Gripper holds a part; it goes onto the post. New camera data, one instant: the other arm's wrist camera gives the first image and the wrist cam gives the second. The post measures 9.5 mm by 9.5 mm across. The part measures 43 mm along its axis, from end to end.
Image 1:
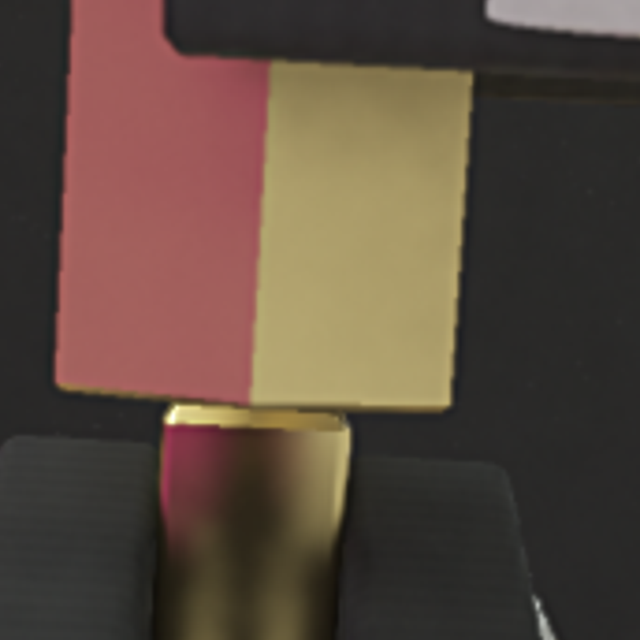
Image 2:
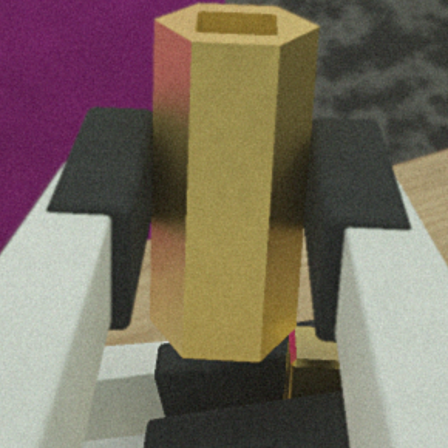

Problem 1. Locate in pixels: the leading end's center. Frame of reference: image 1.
x=252, y=390
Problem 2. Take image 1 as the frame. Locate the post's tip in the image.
x=257, y=402
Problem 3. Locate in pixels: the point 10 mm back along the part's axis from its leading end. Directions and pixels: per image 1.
x=265, y=171
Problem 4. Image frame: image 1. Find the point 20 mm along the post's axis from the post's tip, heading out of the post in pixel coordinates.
x=280, y=9
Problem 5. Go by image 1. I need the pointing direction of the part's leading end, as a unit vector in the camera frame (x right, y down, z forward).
[-0.05, 0.99, 0.14]
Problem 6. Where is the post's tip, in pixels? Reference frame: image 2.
x=324, y=343
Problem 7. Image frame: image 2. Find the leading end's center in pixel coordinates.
x=222, y=325
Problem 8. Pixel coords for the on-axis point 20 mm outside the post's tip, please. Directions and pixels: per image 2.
x=336, y=211
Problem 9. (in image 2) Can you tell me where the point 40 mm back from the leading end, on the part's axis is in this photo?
x=235, y=44
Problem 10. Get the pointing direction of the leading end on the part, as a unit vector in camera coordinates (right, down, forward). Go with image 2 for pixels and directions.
[-0.03, 0.93, 0.37]
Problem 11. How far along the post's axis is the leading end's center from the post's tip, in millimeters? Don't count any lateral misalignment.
1.8 mm
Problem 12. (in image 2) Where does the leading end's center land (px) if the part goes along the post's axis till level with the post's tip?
x=222, y=336
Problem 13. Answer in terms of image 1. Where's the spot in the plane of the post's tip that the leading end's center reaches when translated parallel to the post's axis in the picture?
x=250, y=430
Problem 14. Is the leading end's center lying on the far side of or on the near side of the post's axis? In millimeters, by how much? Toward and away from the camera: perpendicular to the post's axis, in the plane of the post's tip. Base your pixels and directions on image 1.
Near side, 14.1 mm
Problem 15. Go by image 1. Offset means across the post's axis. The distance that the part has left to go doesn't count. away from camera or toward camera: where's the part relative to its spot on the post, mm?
toward camera, 14.1 mm
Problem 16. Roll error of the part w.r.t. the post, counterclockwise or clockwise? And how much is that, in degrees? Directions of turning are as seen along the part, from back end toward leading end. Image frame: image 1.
0°
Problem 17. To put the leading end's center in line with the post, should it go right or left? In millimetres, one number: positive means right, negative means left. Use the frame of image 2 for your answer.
14.1
